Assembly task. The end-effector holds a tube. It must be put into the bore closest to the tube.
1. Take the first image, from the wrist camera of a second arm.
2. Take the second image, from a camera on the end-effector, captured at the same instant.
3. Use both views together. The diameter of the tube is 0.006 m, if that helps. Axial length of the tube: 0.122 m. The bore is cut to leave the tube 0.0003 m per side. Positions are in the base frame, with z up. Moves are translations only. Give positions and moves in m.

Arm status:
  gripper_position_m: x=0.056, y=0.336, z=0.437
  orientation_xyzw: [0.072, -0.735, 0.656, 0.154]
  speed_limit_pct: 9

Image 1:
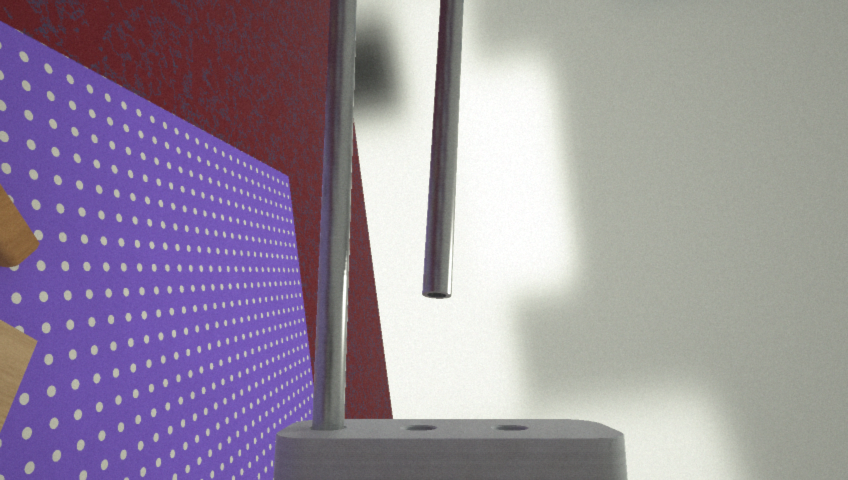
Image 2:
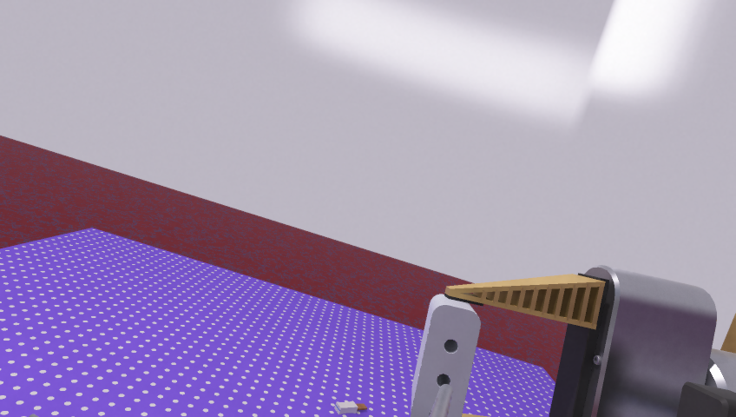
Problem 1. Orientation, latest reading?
[0.072, -0.735, 0.656, 0.154]
